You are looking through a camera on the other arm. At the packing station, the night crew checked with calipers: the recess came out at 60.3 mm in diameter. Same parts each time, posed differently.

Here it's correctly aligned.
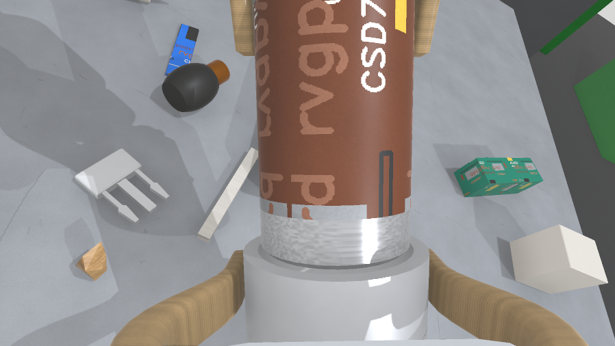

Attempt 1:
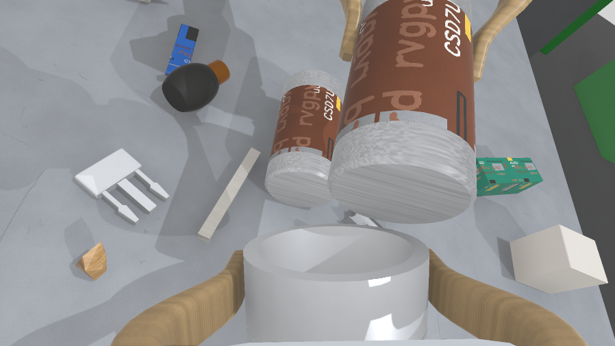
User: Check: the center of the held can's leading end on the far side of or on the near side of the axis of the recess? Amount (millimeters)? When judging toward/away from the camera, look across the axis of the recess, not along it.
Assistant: Far side, 6.3 mm
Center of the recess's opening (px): [334, 244]

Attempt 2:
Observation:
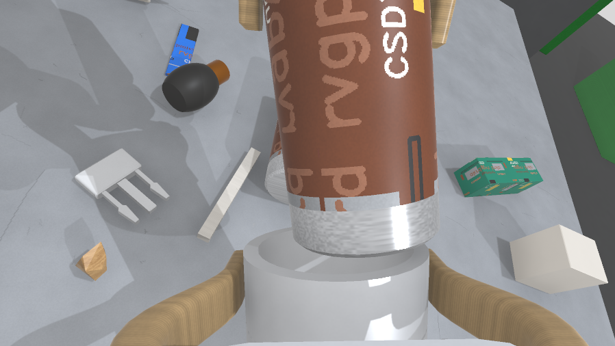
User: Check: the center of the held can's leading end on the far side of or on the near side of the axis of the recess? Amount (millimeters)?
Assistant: Far side, 3.7 mm
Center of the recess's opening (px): [334, 244]

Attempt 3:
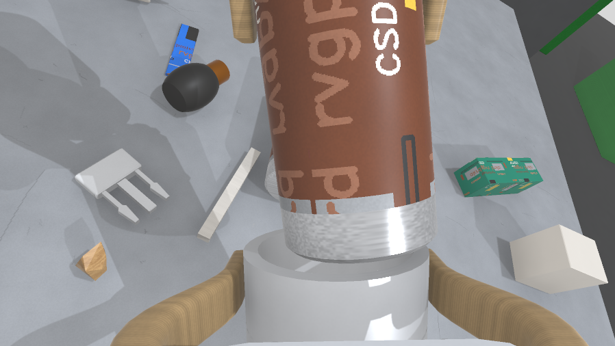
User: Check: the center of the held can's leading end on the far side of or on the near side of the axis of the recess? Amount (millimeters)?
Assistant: Near side, 1.7 mm
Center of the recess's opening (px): [334, 244]
